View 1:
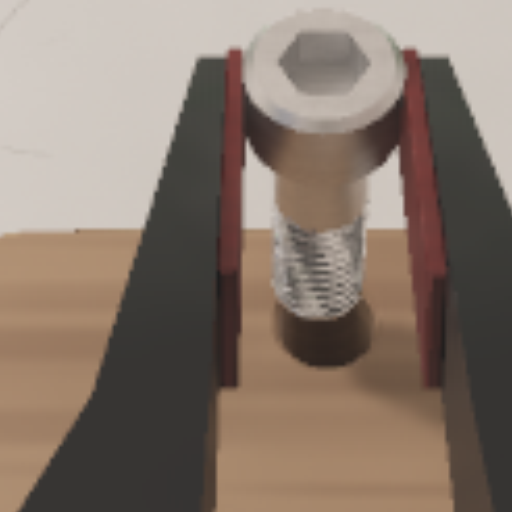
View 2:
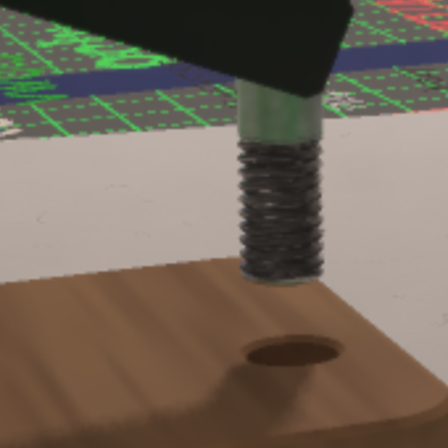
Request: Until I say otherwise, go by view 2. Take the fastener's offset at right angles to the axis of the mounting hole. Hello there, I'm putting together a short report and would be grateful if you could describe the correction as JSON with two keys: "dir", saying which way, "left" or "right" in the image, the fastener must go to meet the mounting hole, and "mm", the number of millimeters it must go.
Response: {"dir": "right", "mm": 0.6}
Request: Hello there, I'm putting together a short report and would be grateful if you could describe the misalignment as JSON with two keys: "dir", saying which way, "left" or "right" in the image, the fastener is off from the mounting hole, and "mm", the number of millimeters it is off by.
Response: {"dir": "left", "mm": 0.6}
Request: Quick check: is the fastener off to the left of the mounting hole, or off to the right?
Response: It's off to the left.
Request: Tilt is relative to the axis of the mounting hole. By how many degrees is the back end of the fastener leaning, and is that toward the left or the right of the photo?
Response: 1.5°, toward the right.
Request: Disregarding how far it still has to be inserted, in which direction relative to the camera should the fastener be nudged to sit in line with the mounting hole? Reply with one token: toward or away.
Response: toward
